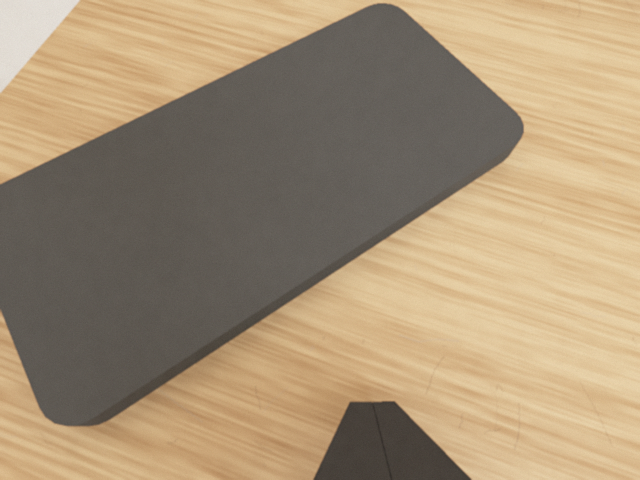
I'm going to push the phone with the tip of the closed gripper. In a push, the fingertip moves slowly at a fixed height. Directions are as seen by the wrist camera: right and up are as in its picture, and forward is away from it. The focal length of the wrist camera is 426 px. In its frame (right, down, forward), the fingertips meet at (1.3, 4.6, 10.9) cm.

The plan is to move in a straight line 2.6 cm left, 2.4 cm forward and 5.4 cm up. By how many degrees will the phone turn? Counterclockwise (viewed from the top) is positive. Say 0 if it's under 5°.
0

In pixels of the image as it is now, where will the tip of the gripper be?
(279, 215)

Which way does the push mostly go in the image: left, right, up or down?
up
